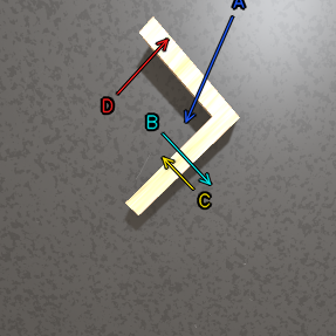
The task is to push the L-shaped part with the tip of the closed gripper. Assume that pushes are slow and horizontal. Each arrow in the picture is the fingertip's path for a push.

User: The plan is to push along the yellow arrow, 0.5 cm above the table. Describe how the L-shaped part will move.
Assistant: It slides, and turns clockwise by about 20° (seen from above).
